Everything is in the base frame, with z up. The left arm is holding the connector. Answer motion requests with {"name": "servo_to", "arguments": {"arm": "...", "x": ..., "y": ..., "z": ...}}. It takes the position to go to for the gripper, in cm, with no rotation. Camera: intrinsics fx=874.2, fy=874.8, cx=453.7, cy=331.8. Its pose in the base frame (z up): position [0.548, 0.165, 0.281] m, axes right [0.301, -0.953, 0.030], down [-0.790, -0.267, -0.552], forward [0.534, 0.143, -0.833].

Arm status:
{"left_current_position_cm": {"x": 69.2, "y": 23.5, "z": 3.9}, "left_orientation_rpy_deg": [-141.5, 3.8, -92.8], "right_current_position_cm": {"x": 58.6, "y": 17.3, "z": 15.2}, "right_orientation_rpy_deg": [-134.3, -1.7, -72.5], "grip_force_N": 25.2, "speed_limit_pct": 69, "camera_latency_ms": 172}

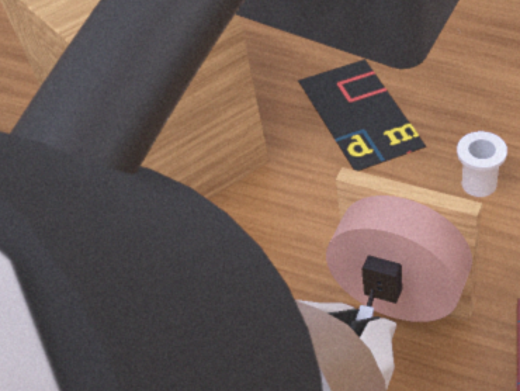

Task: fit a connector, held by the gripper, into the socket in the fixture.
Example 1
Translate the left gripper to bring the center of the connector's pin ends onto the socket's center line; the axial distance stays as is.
{"name": "servo_to", "arguments": {"arm": "left", "x": 69.2, "y": 23.4, "z": 3.7}}

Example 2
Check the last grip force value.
25.2 N
